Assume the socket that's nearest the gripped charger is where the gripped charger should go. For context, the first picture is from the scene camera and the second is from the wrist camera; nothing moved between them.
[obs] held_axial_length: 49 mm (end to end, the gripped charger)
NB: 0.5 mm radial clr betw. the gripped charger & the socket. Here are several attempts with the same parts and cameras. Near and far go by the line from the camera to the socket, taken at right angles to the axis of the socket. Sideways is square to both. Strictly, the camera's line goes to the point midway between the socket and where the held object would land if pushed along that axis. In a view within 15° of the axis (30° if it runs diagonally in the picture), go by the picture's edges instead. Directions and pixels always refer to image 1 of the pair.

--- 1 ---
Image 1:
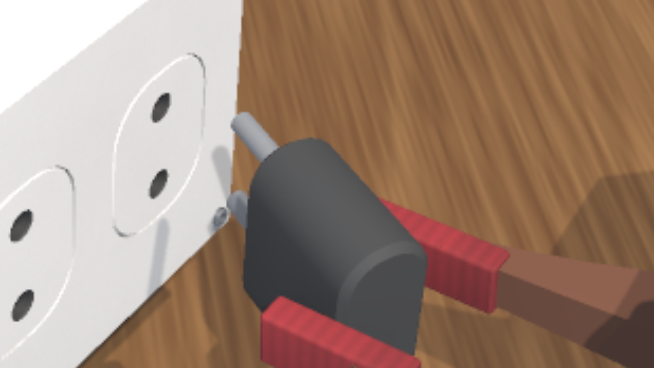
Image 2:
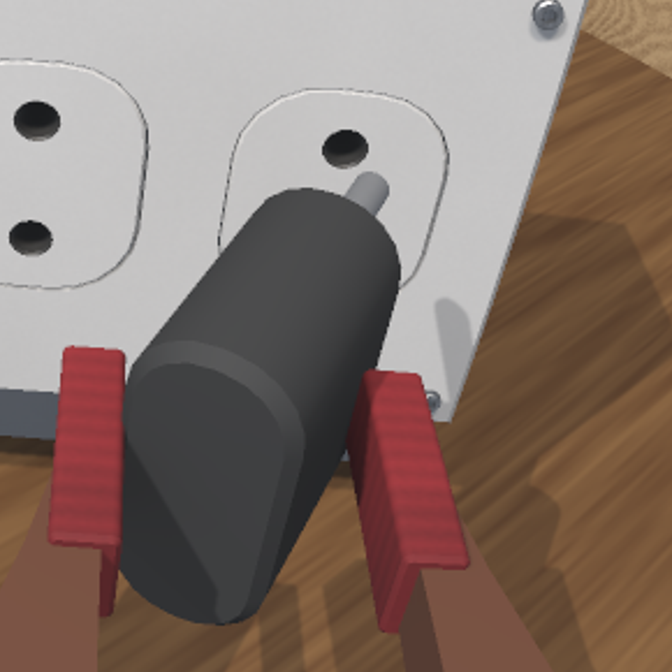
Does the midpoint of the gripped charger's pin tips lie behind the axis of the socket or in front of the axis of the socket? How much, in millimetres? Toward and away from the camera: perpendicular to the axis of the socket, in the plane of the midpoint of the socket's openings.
4 mm in front
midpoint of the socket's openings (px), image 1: (159, 146)
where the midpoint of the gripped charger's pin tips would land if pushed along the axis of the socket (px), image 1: (160, 122)
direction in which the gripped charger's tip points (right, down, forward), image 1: [-0.50, -0.49, 0.72]

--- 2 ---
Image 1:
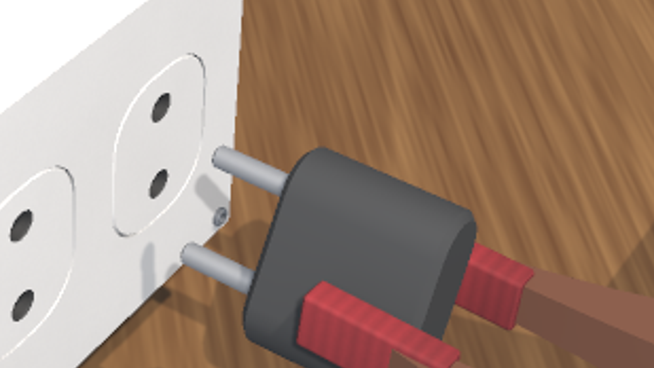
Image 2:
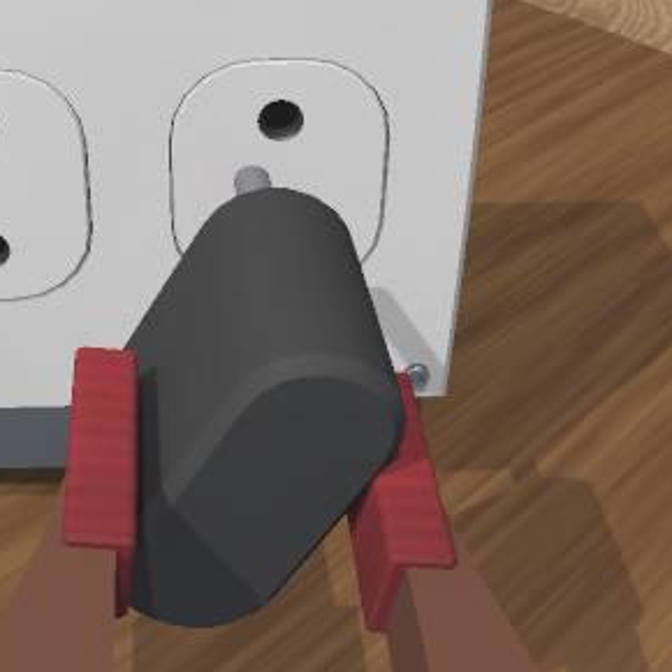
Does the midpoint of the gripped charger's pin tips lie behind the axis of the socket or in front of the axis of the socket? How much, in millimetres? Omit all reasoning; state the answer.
8 mm in front
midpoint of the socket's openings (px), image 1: (159, 146)
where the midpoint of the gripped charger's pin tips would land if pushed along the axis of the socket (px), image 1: (128, 166)
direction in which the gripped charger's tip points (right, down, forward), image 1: [-0.85, -0.32, 0.43]

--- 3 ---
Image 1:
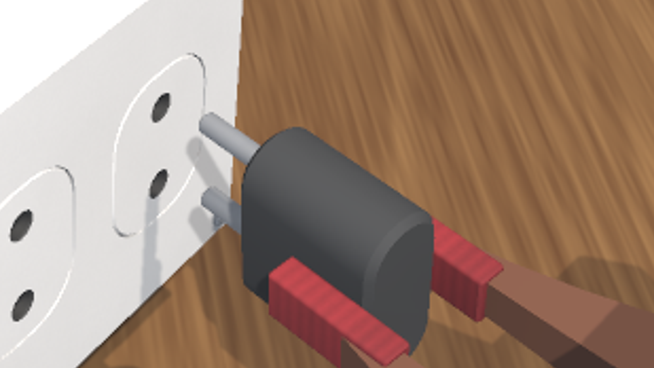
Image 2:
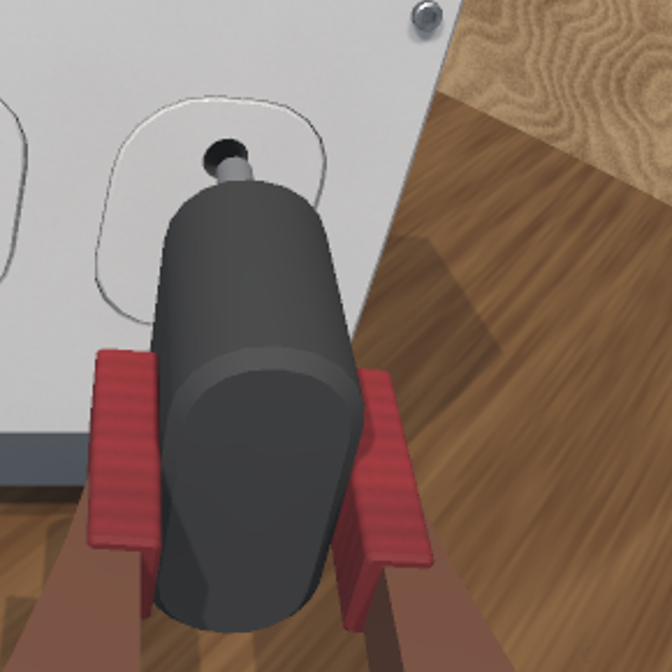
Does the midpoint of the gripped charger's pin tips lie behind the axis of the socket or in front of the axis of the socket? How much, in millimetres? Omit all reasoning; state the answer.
5 mm in front
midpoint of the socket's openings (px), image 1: (159, 146)
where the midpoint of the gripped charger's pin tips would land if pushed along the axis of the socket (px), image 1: (152, 132)
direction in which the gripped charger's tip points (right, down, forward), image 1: [-0.70, -0.42, 0.58]

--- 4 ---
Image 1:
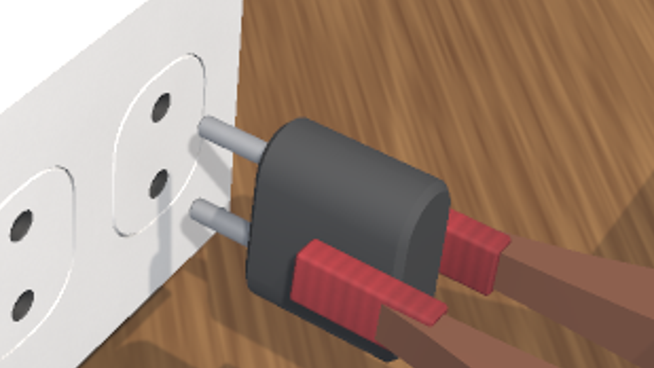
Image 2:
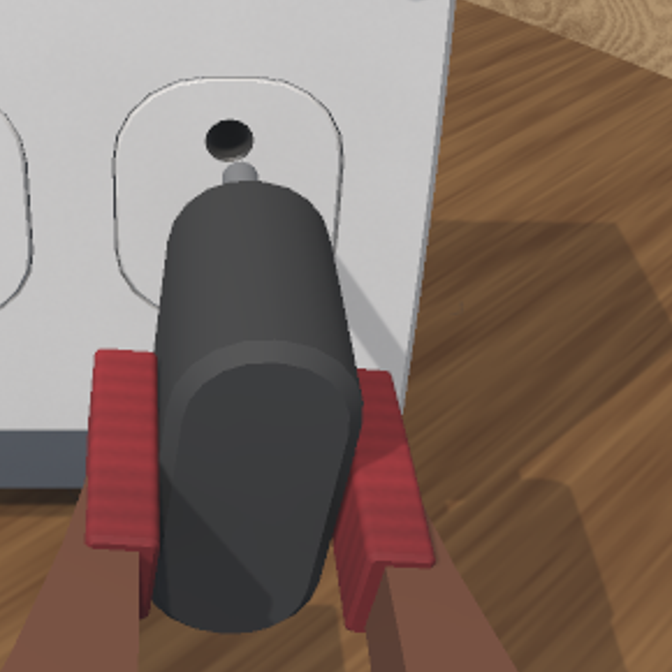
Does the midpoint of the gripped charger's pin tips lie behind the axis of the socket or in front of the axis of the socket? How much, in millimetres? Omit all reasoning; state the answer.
0 mm
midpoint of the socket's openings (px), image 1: (159, 146)
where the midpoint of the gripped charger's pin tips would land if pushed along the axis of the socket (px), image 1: (158, 147)
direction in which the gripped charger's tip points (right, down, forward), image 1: [-0.82, -0.32, 0.48]
